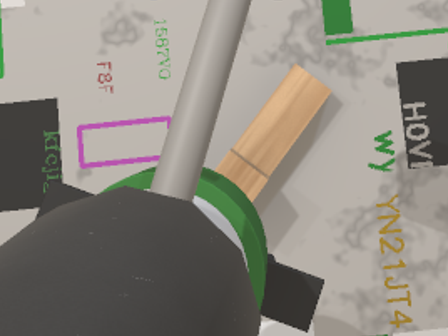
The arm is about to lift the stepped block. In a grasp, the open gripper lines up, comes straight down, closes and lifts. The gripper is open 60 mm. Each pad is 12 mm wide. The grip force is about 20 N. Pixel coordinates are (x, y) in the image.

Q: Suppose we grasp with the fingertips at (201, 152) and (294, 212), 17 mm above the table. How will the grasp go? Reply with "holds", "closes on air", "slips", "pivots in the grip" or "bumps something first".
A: holds
